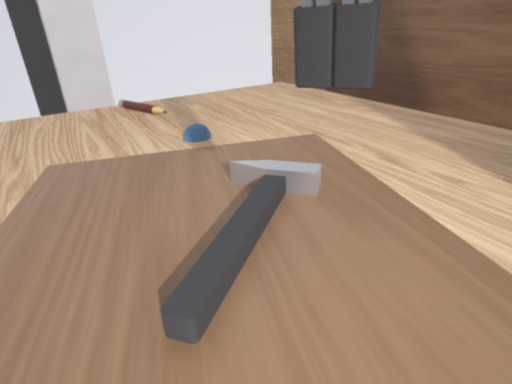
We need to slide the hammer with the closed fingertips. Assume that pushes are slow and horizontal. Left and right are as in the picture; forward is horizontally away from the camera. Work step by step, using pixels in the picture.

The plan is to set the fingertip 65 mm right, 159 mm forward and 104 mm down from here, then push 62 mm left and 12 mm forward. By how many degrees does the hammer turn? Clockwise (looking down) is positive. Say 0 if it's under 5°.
Center of mass: [277, 181]
Path: [369, 180] to [291, 177]
Looking along the push, its line passes 8 mm right of the center of mass.
Pushing on the right turns it counterclockwise.
Answer: -11
